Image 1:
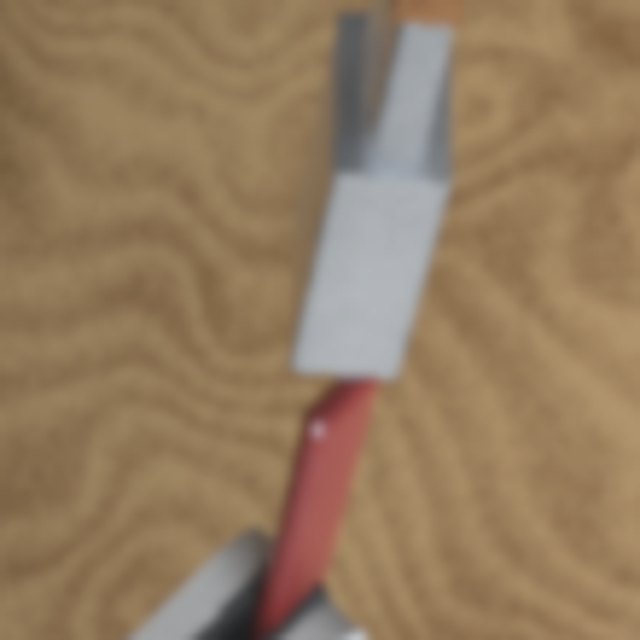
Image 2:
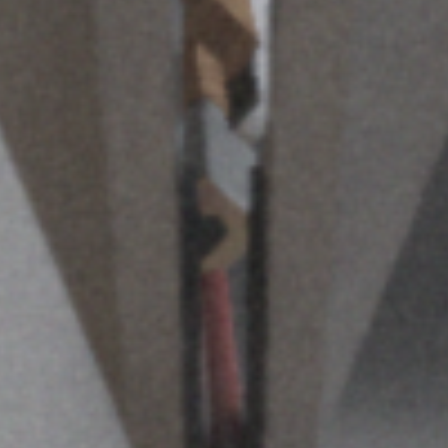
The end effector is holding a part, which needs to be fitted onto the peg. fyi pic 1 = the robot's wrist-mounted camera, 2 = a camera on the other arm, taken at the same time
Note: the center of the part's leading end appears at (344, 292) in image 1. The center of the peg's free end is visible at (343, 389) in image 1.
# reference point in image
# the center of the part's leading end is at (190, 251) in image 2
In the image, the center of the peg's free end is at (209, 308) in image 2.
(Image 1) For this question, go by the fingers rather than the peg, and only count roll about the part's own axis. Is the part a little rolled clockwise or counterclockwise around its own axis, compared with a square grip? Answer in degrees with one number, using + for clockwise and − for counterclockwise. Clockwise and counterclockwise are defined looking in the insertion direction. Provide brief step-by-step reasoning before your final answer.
Across its leading end, its midline runs from (290, 288) to (398, 297)
Square in the fingers, that would run from (290, 287) to (398, 298)
So it's rolled about 1° counterclockwise
Answer: -1
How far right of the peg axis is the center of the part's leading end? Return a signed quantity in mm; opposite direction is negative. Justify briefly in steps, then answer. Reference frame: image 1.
Leading end at (344, 292), peg at (343, 389)
Gap along the axis ≈ 11.0 mm
Pushed straight on, it lands at (322, 384)
Its miss has a component of 22.3 px left
Scale that way ≈ 14.24 px/mm
Offset = 22.3 / 14.24 = 1.6 mm
Answer: -1.6
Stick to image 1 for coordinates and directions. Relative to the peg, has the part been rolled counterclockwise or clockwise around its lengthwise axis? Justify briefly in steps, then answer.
Across its leading end, its midline runs from (290, 288) to (398, 297)
Matched to the peg, that would run from (302, 261) to (387, 324)
So it's rolled about 37° counterclockwise
Answer: counterclockwise
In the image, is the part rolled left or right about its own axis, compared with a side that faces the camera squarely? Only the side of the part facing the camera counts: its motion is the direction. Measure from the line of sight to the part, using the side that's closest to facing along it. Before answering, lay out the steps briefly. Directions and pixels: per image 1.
Across its leading end, its midline runs from (290, 288) to (398, 297)
Square to the camera, that would run from (291, 279) to (397, 305)
So it's rolled about 11° right
Answer: right
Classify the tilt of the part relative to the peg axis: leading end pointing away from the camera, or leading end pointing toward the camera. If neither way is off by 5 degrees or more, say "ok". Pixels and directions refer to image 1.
ok
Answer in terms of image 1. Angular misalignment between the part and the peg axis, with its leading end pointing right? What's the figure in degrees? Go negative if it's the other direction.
0
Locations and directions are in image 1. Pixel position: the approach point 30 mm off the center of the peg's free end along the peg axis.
(412, 118)
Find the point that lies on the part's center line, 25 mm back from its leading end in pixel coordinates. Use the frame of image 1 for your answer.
(403, 51)
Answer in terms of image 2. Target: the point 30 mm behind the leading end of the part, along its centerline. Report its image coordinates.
(184, 147)
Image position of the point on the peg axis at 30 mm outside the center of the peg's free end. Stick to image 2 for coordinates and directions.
(199, 190)
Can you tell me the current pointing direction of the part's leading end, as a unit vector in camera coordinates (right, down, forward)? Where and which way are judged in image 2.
[0.04, 0.45, -0.89]
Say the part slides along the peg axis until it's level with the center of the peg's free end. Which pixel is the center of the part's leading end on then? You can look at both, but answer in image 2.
(194, 298)
